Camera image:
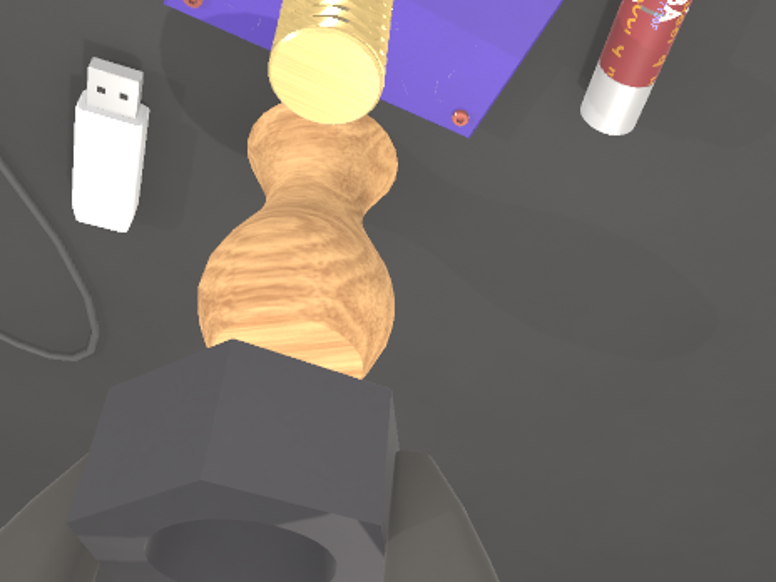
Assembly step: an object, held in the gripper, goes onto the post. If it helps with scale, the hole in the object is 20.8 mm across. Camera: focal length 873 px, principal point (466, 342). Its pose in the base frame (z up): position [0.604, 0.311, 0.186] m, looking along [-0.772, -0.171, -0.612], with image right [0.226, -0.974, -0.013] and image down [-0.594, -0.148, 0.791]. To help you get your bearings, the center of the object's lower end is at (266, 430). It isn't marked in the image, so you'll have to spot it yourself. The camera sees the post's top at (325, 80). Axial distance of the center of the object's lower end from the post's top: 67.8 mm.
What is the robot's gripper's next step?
Move the object 0.6 mm left and 1.6 mm towards the camera. Then slide it straight on.

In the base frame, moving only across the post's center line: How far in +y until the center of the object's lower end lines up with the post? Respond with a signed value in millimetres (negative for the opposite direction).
0.5

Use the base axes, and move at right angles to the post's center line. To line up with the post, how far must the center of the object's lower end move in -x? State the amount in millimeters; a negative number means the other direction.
-1.6

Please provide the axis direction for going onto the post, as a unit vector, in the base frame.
[0.00, 0.00, -1.00]

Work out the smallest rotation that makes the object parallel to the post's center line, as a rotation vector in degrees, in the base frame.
[0, 0, 0]

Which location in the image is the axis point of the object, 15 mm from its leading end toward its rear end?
(245, 545)

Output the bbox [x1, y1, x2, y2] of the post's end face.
[271, 32, 379, 123]

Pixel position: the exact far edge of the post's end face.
(317, 122)

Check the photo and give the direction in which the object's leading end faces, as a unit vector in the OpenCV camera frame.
[0.01, -0.79, 0.61]

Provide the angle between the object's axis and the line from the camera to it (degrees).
59°

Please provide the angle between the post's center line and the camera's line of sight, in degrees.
37°

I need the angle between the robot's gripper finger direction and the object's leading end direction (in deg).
7°

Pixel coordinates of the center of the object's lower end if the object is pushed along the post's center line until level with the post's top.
(327, 88)

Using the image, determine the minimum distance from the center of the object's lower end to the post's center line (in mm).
1.7 mm
